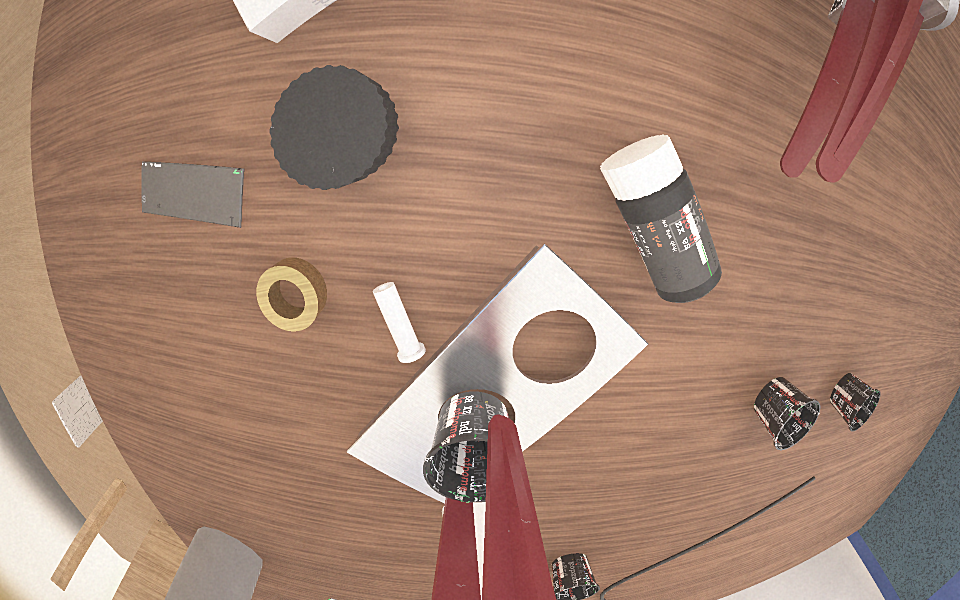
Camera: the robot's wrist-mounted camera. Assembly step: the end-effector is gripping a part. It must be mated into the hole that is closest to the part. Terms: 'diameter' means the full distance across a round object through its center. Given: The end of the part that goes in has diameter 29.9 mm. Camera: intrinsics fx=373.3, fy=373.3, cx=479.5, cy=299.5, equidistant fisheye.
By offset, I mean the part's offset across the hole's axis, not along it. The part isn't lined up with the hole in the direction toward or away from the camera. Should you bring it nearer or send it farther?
Farther
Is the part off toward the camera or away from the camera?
toward the camera
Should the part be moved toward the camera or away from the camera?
away from the camera
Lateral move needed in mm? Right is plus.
1.3 mm
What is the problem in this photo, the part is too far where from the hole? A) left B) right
A
